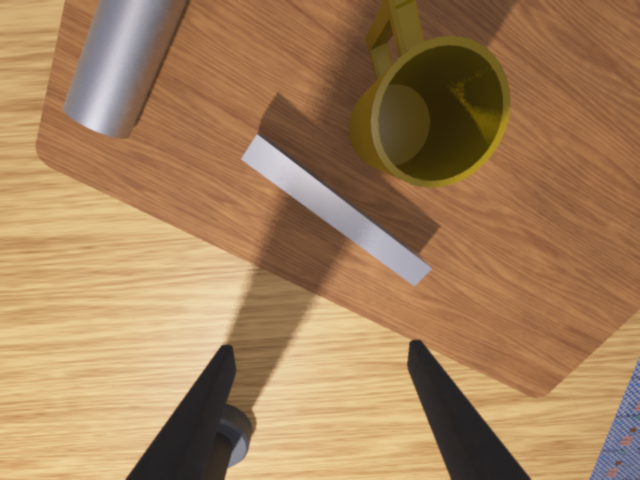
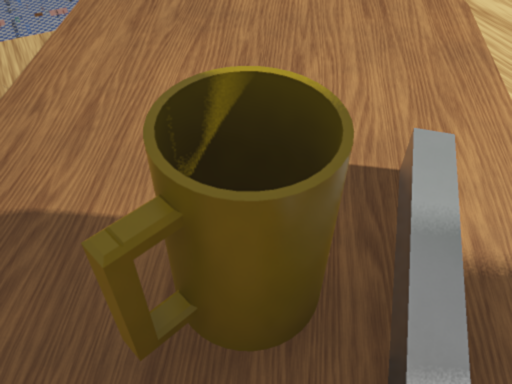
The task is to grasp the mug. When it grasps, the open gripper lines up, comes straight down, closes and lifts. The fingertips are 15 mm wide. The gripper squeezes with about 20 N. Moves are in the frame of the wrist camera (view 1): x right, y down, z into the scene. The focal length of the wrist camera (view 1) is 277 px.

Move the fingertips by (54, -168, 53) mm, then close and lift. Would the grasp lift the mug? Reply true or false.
true
